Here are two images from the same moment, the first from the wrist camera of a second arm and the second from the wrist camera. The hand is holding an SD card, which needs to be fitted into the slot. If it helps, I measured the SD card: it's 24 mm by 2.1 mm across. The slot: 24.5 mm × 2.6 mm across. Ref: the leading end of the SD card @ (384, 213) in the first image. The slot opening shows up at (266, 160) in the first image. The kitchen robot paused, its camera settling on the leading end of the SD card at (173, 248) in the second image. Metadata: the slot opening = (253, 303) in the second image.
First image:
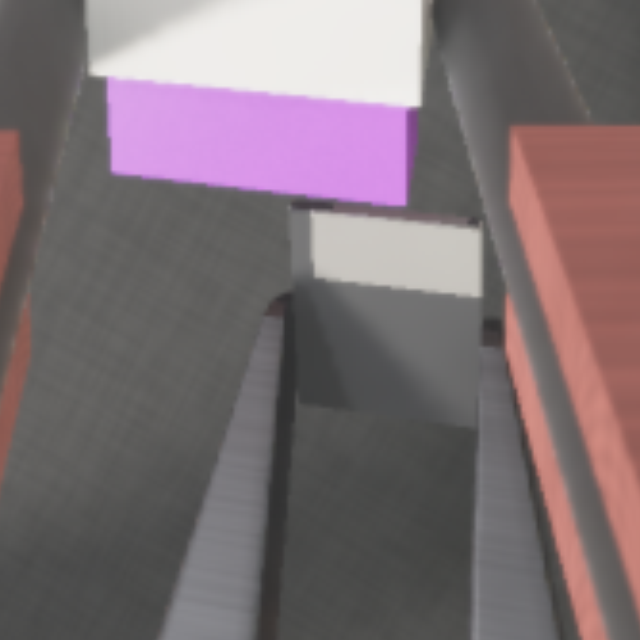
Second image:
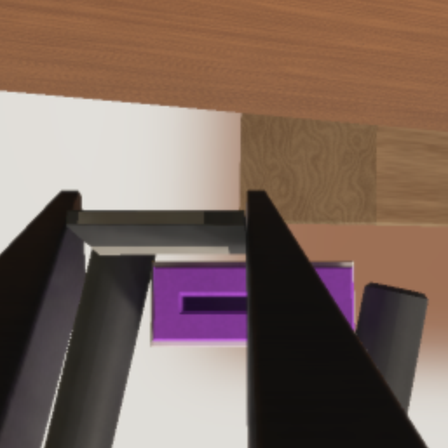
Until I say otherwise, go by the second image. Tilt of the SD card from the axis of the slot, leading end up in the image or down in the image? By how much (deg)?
4 degrees down
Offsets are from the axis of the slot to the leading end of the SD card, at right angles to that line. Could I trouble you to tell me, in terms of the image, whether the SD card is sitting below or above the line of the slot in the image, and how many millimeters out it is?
Above, 8.7 mm
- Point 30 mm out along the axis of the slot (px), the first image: (270, 370)
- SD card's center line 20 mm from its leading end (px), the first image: (387, 339)
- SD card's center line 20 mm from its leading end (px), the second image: (163, 230)
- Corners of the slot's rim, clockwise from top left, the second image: (182, 295), (324, 295), (324, 311), (181, 311)
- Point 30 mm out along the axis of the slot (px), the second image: (255, 301)
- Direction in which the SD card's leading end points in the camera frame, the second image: [0.02, 0.28, 0.96]
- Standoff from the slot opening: 11.6 mm
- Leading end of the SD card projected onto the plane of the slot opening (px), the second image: (177, 252)
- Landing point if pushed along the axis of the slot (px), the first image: (384, 131)
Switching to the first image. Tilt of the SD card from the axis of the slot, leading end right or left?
Left
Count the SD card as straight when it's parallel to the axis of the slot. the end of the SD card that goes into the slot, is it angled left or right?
left
